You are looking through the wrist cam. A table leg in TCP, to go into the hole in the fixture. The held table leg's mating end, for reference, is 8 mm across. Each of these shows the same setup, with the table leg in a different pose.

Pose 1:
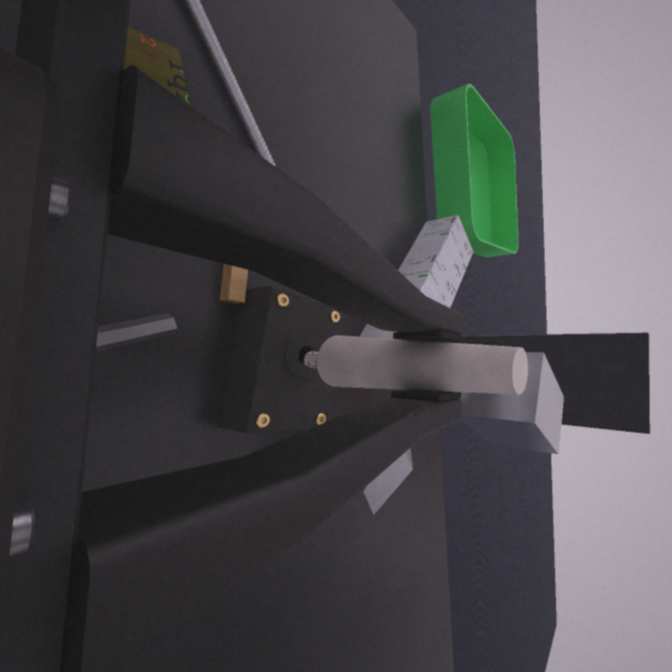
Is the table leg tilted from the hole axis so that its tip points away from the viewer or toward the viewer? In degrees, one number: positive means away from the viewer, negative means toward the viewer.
+2

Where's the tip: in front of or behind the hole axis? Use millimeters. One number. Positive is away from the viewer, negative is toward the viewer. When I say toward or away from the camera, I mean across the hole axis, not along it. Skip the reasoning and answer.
-2.4

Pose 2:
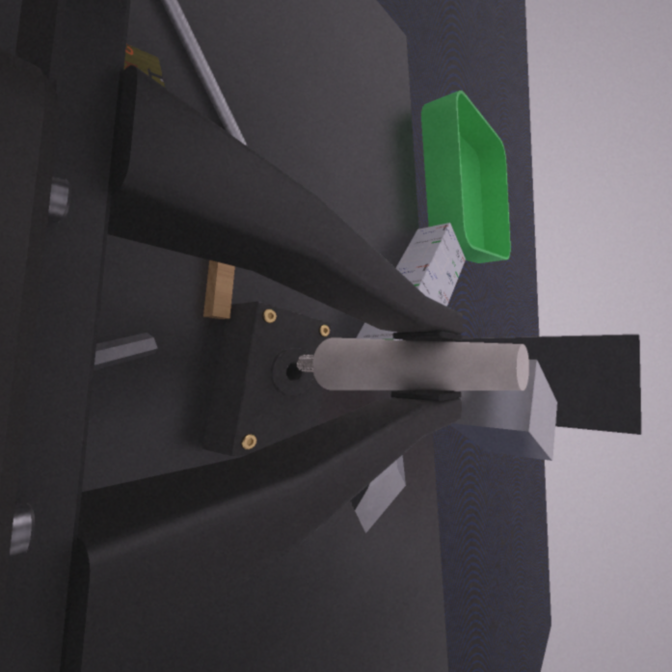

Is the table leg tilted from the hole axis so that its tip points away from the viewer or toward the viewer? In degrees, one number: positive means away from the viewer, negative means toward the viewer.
0

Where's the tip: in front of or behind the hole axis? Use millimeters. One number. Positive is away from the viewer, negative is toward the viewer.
-0.9

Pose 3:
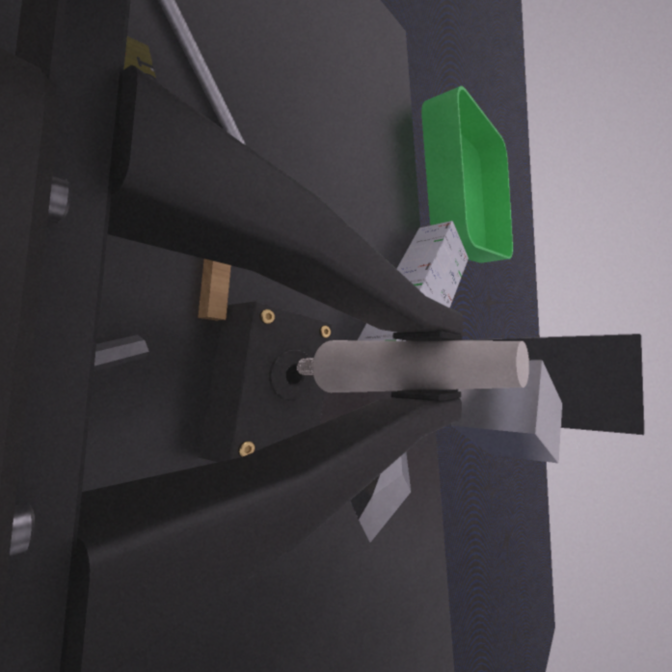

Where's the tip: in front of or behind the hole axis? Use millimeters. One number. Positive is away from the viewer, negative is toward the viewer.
+4.2

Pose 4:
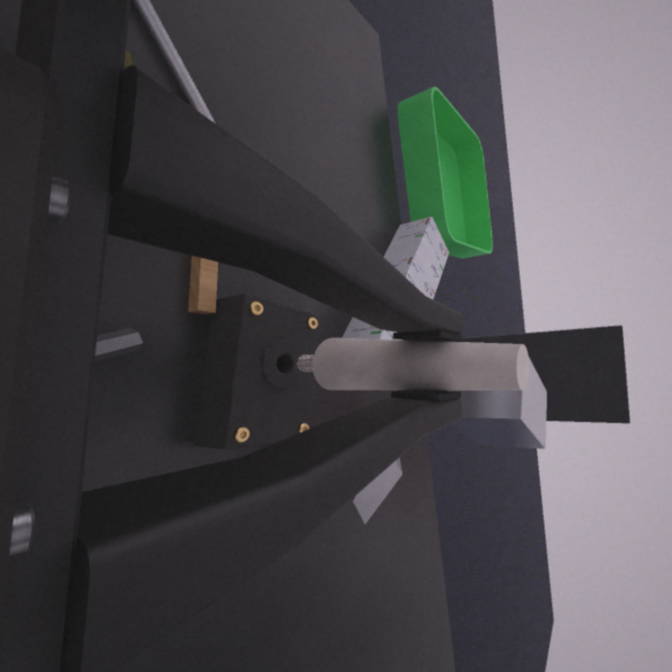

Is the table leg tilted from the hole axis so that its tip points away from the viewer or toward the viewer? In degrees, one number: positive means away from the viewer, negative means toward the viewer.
+2

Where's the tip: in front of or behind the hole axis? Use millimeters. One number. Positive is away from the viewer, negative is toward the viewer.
+1.9

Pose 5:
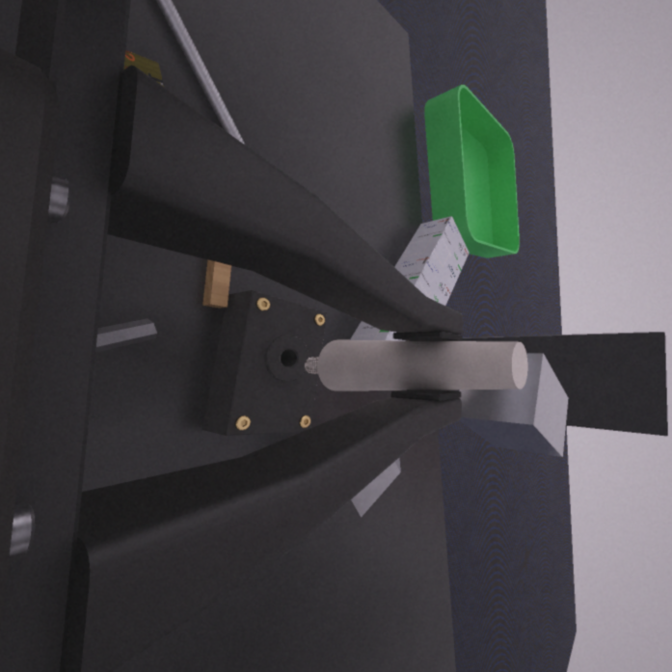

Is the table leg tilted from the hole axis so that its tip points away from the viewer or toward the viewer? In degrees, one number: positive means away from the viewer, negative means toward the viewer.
0

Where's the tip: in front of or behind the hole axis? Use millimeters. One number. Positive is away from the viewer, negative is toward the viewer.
+1.9

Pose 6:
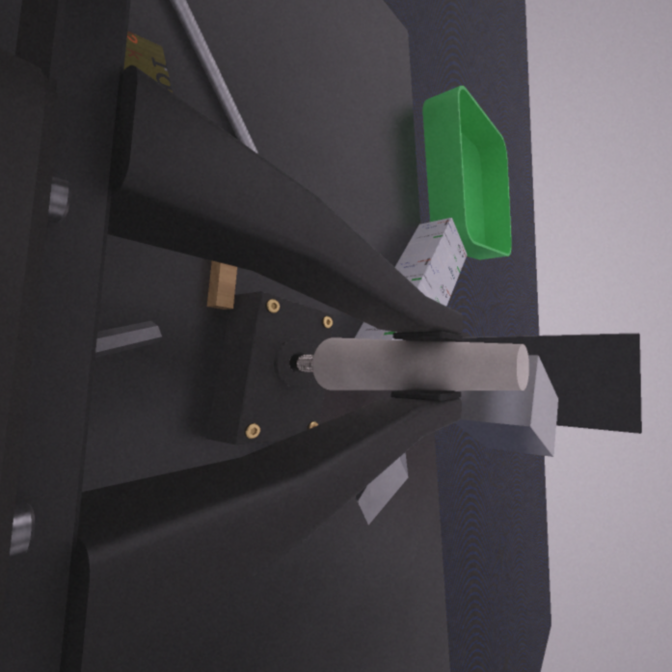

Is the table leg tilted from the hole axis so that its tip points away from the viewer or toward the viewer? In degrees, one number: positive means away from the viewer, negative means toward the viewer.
0

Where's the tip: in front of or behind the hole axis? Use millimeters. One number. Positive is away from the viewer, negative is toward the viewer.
-1.3

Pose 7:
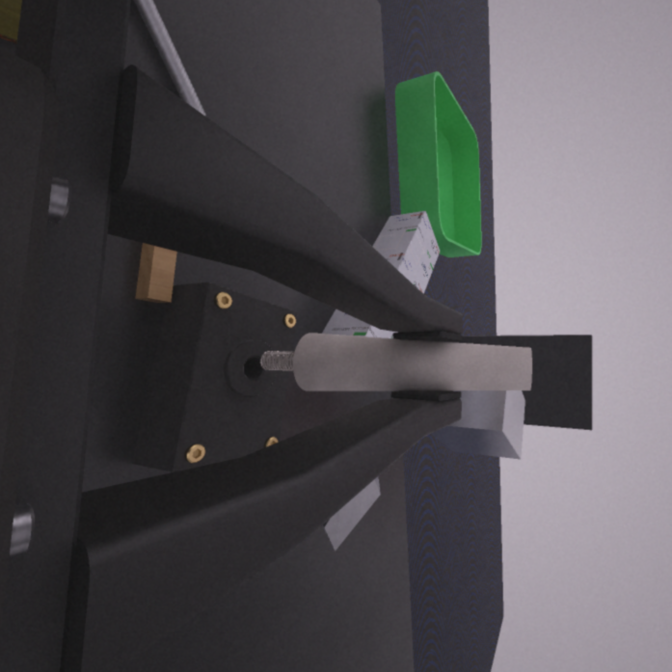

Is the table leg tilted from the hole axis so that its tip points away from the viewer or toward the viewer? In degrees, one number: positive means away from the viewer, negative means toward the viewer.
-11

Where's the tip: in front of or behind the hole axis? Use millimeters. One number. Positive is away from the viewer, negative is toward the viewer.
+1.9
